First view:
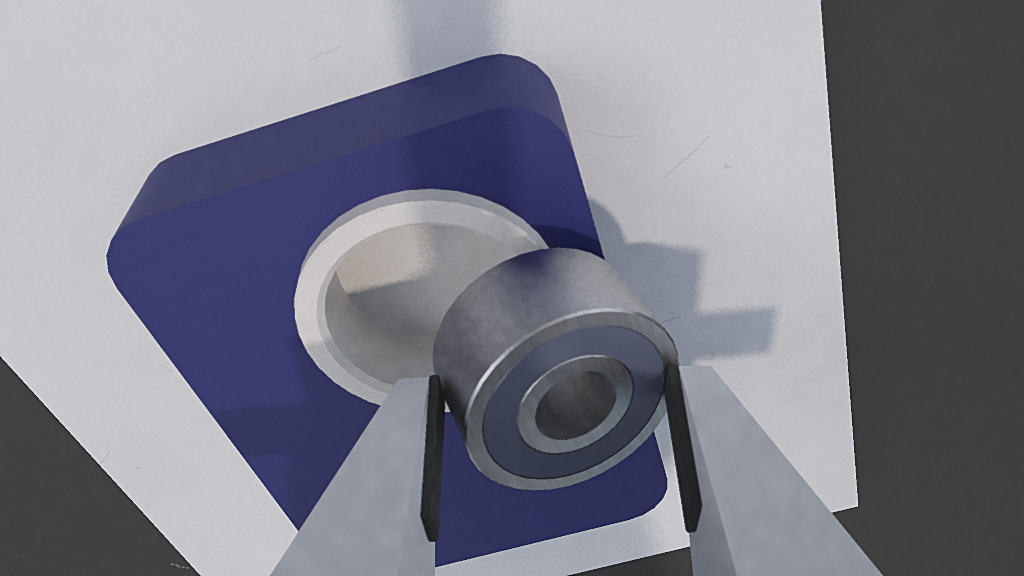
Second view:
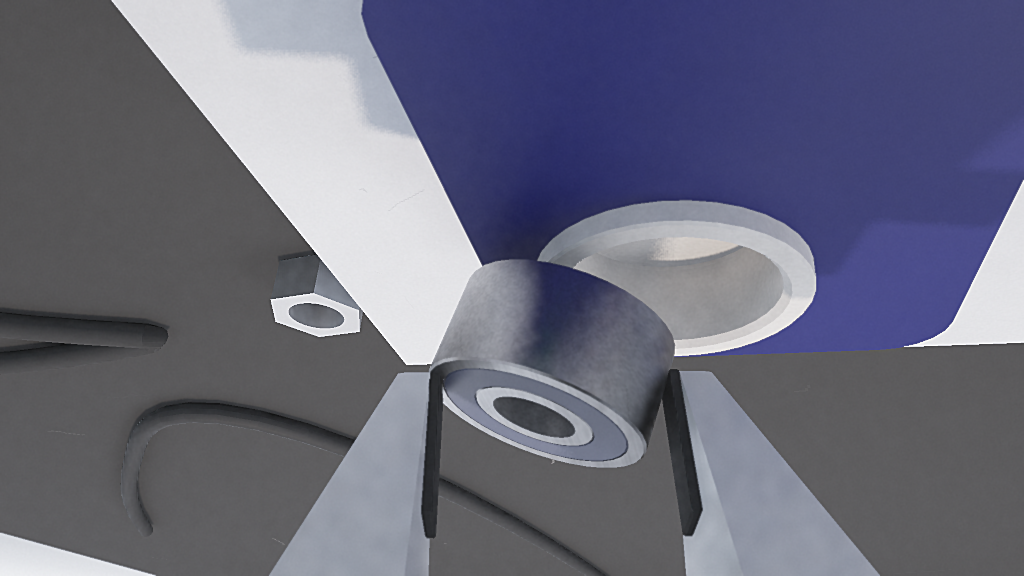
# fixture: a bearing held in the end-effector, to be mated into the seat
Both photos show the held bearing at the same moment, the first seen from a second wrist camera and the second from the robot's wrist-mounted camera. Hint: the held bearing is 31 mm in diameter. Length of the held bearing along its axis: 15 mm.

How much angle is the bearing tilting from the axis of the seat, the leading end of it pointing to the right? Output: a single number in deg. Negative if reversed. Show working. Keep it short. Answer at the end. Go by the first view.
Leading end at (534, 339)
10 mm back along its center line: (561, 382)
If it were straight, that would be at (541, 386)
The difference has a component of 20.5 px to the right
At about 7.31 px/mm, that's 20.5 / 7.31 = 2.8 mm
Its tail end leans asin(2.8 / 10) = 16° that way, so its leading end points to the left
So: -16
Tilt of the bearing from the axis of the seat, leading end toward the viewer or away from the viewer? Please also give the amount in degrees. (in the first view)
away, 1°
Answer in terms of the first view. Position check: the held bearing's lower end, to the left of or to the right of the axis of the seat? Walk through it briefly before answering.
Leading end at (534, 339), seat at (431, 318)
Gap along the axis ≈ 5.5 mm
Pushed straight in, it lands at (531, 316)
Its miss has a component of 99.9 px to the right
Scale that way ≈ 6.64 px/mm
Offset = 99.9 / 6.64 = 15.0 mm
So: right
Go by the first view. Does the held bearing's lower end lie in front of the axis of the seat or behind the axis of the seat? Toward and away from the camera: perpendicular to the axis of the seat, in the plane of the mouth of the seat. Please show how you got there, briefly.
The first view: leading end at (534, 339), seat at (431, 318)
The second view: leading end at (568, 323), seat at (671, 299)
Let g be the gap along the axis, d the offset away from the first view's camera, and s the offset to the right in the first view
s ≈ 15.0 mm
In the first view it looks 2.9 mm out along the axis: 0.62 g + 0.78 d - 0.08 s = 2.9
In the second view it looks 2.9 mm out along the axis: 0.88 g - 0.46 d - 0.1 s = 2.9
Solving: g = 5.5 mm, d = 0.9 mm
So: behind
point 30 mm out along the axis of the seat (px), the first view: (429, 472)
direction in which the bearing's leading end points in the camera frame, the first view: [-0.34, -0.54, 0.77]
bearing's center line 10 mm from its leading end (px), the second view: (545, 384)
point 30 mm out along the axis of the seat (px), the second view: (677, 503)
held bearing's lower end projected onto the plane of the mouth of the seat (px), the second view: (569, 289)
